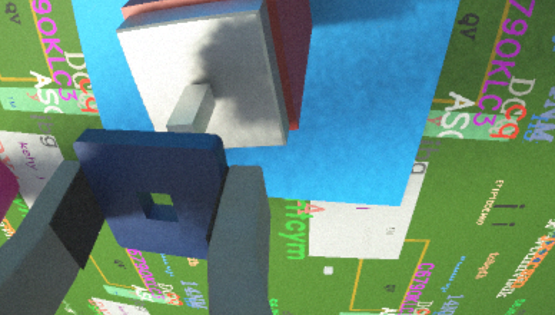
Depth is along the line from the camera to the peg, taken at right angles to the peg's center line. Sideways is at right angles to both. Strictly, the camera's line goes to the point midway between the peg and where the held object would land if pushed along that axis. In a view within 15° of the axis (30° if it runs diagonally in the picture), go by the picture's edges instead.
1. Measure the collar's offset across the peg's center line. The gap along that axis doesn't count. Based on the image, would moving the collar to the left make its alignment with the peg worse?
No
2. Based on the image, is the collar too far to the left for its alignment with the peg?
No
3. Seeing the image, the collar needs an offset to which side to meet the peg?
The left
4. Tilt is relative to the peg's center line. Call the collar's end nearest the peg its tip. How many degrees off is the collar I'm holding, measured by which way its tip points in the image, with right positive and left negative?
5.6°
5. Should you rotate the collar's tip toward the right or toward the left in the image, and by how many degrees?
Toward the left, 5.6°
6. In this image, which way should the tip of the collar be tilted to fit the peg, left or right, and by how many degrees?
Left, 5.6 degrees
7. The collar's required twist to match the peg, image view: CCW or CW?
CCW
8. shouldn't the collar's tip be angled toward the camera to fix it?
yes
